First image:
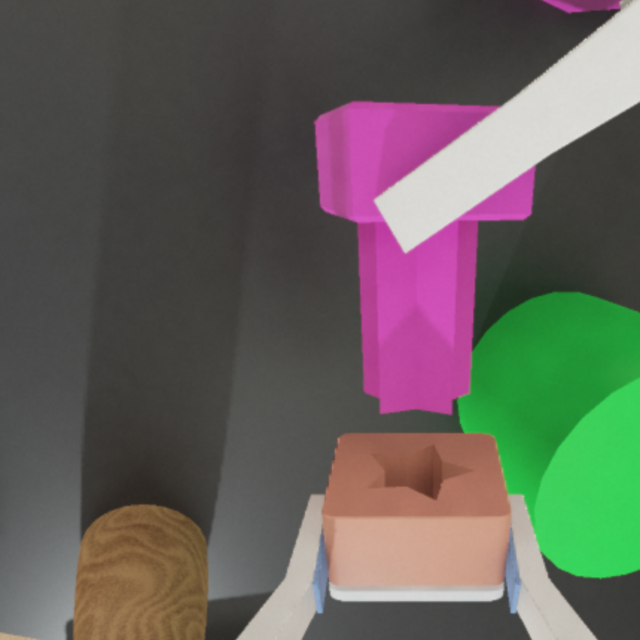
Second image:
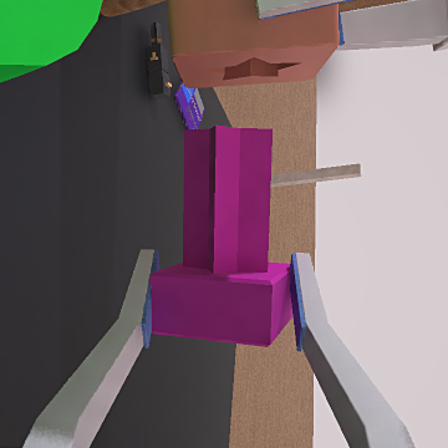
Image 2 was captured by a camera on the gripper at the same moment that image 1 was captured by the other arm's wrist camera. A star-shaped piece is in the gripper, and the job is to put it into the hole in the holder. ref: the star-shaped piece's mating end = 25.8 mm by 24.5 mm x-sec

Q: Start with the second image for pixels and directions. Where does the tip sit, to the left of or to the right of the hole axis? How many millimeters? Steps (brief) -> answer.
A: Tip at (231, 131), hole at (251, 69)
Gap along the axis ≈ 16.0 mm
Pushed straight in, it lands at (228, 71)
Its miss has a component of 23.7 px to the left
Scale that way ≈ 3.6 px/mm
Offset = 23.7 / 3.6 = 6.6 mm
Answer: left, 6.6 mm
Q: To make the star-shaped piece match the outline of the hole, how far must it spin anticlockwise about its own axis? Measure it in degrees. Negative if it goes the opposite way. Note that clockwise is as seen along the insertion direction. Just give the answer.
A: -17
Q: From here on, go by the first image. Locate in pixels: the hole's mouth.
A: (416, 470)
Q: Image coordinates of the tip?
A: (416, 398)
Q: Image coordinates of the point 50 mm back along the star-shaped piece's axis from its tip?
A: (417, 154)
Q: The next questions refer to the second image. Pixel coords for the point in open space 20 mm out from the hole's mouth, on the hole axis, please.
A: (255, 143)
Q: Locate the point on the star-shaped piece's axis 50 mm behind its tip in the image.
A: (227, 303)
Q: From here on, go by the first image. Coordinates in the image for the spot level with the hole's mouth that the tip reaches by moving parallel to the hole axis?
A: (416, 457)
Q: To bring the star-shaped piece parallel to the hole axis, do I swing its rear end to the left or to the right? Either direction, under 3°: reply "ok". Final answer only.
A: ok
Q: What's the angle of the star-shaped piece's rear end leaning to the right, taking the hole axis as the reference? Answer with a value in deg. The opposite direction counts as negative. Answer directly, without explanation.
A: 0
